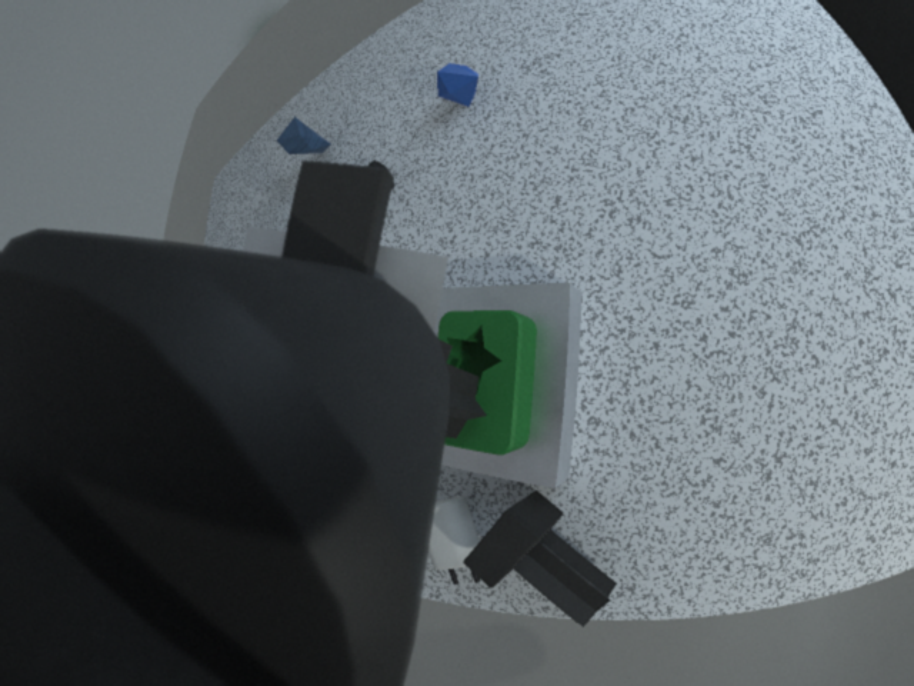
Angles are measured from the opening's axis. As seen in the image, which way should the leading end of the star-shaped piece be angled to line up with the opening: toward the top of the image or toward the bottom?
top
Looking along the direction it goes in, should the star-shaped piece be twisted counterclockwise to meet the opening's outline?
Yes.
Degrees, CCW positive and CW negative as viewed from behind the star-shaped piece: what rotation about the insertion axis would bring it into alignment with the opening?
12.2°
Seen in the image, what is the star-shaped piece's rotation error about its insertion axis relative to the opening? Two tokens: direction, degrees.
clockwise 12.2
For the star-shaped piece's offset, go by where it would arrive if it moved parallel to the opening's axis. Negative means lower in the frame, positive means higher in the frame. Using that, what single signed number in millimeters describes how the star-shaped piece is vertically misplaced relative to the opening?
-25.1 mm
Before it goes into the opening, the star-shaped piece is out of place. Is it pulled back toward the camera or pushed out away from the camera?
Pushed out
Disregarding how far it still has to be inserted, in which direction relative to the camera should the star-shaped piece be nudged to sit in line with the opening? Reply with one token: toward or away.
toward
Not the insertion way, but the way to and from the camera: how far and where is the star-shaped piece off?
3.2 mm too far from the camera
